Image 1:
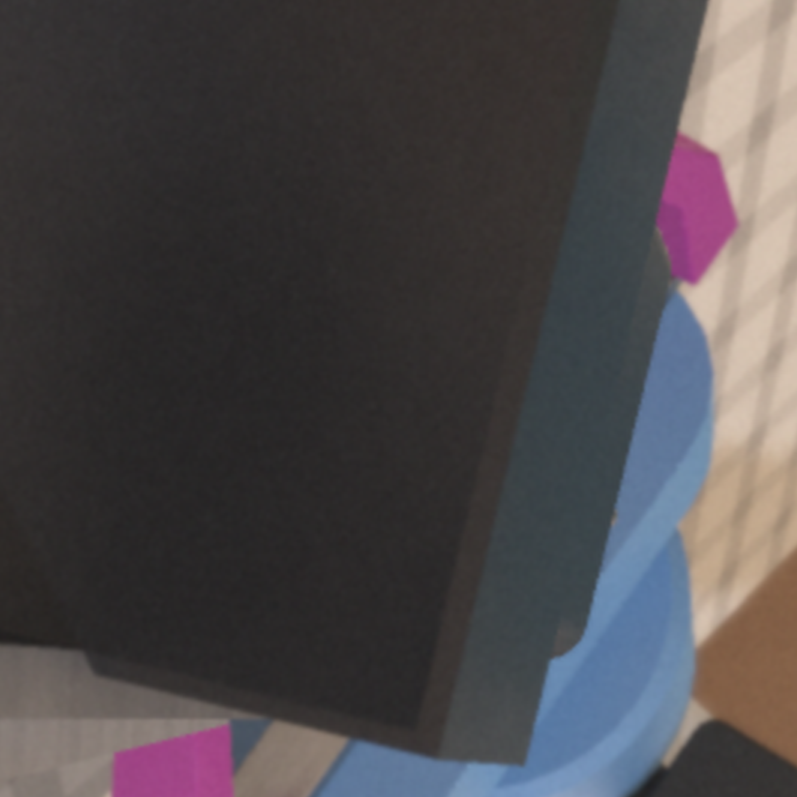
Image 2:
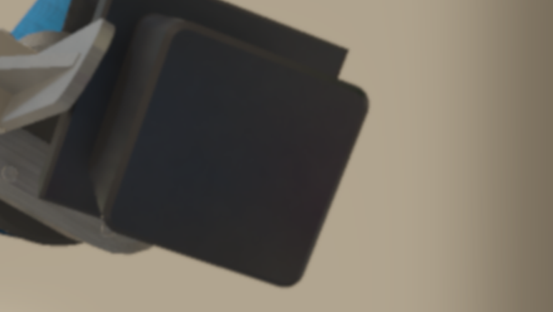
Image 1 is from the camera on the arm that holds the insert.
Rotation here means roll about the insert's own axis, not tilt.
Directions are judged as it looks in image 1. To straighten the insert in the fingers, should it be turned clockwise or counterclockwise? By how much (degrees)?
11.8 degrees counterclockwise

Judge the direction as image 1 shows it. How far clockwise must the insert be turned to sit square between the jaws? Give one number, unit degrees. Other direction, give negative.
-11.8

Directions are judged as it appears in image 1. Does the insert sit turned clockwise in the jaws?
yes

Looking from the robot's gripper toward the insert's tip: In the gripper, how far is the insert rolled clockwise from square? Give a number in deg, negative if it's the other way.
11.8
